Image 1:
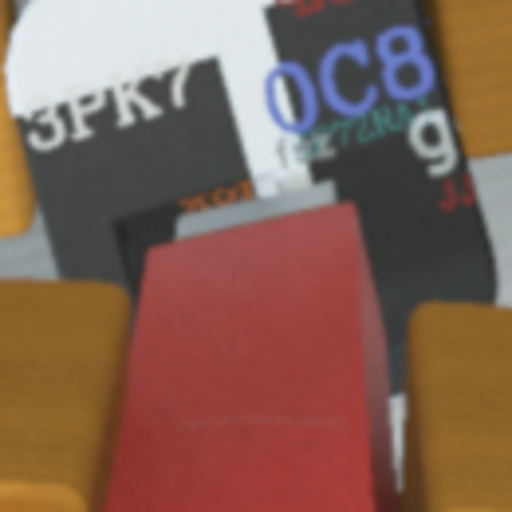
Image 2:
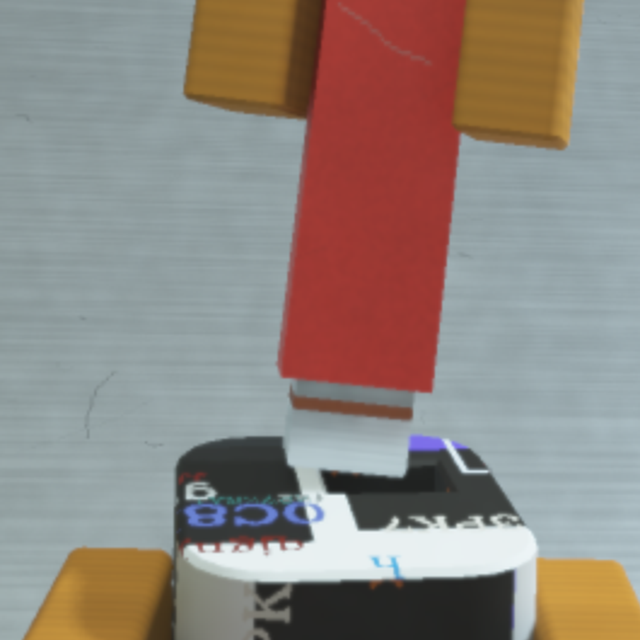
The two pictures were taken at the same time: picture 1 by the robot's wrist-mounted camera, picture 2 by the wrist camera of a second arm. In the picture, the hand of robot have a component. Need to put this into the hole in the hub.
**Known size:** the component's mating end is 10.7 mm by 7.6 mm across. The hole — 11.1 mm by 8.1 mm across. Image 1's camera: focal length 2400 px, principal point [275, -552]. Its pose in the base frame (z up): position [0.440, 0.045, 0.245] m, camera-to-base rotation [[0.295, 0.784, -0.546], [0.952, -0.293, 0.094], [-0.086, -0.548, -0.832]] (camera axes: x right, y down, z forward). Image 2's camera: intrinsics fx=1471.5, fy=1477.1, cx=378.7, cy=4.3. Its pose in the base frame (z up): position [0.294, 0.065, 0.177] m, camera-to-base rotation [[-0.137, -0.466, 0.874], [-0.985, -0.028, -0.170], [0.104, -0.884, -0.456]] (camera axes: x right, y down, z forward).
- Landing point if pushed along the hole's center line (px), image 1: [267, 247]
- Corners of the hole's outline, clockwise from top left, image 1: [119, 225], [274, 177], [306, 292], [151, 342]
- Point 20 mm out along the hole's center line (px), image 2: [390, 257]
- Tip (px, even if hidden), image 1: [268, 250]
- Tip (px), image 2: [342, 463]
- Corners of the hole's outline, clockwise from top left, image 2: [318, 462], [435, 460], [452, 490], [328, 492]
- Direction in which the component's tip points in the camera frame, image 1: [0.01, -0.01, 1.00]
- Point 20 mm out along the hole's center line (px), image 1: [222, 323]
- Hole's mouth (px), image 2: [383, 476]
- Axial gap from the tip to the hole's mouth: 1.1 mm

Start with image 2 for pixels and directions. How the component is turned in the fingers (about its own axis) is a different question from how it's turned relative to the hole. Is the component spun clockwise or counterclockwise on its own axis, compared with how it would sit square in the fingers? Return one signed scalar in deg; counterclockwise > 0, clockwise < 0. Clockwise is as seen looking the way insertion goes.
16
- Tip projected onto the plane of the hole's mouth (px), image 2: [342, 475]

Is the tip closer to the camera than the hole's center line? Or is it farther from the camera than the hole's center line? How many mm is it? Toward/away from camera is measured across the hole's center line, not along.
Closer, 0.2 mm

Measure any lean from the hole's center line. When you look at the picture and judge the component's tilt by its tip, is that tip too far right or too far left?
The tip is too far left.

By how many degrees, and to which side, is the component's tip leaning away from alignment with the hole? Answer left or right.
5 degrees, left
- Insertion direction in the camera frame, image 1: [-0.05, 0.14, 0.99]
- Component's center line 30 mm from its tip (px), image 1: [261, 437]

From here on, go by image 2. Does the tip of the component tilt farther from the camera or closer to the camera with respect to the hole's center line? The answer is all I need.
Closer

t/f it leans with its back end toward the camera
false
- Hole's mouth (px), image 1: [213, 259]

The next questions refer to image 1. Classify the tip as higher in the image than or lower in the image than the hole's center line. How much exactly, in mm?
Higher, 0.7 mm

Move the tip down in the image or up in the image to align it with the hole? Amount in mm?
Down, 0.7 mm
